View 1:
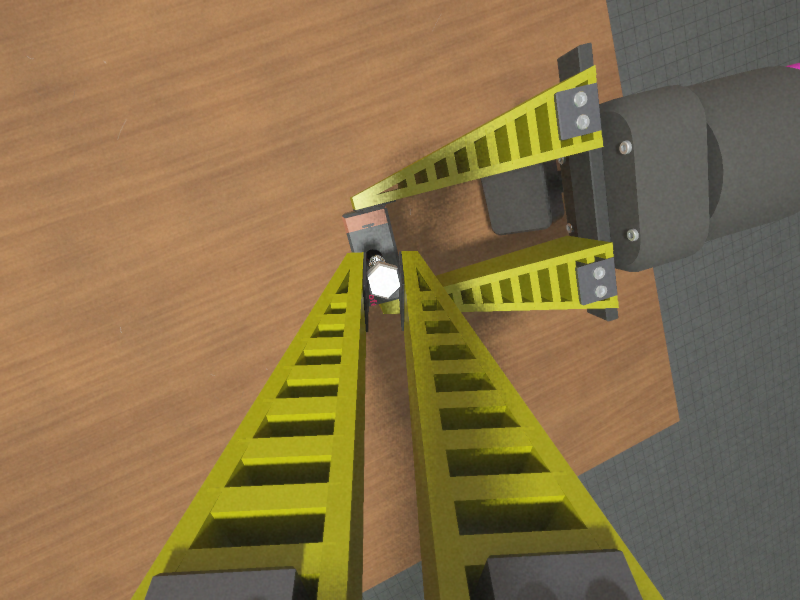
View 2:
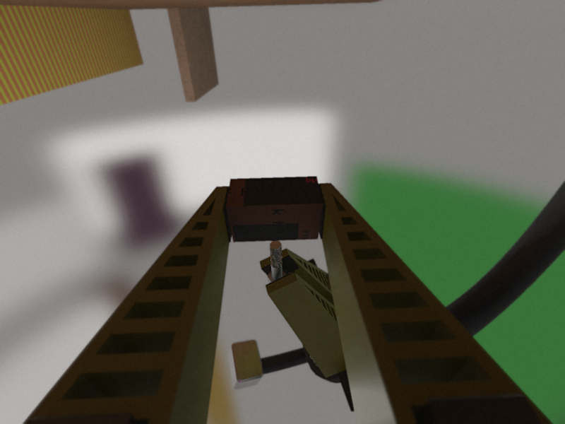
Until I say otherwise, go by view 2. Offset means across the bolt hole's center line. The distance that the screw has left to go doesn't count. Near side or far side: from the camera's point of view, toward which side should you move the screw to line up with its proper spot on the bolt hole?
Far side
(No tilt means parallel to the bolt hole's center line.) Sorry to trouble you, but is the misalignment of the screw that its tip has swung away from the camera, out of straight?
Yes
